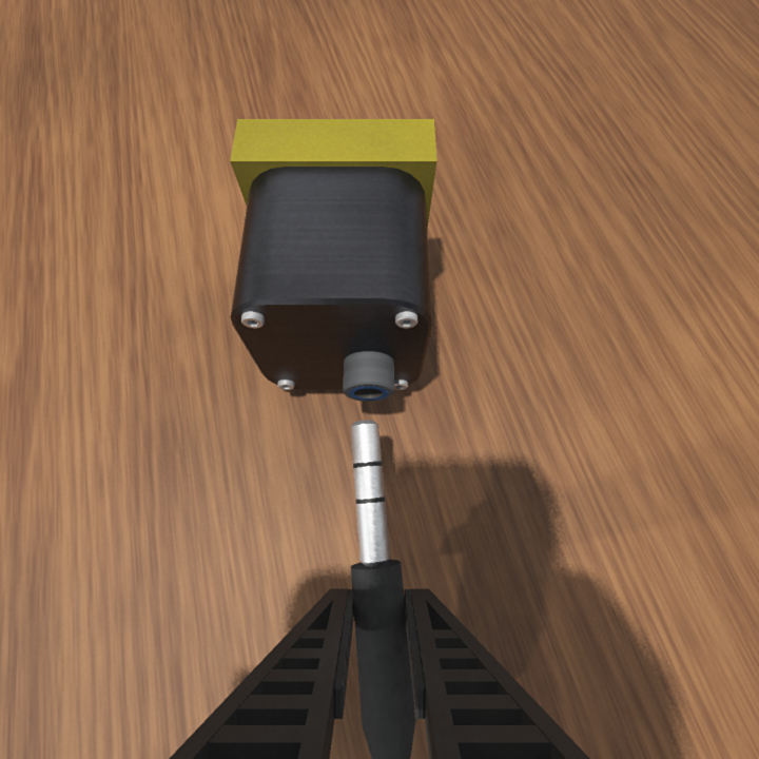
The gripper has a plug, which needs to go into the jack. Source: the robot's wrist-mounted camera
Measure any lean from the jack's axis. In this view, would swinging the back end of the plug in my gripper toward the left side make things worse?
No
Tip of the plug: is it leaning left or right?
Left.
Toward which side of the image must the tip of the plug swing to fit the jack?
Right
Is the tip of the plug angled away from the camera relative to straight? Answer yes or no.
no
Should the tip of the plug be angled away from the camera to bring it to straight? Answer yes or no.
yes
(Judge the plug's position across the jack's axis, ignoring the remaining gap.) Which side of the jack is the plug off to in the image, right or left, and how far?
Left, 1.0 mm
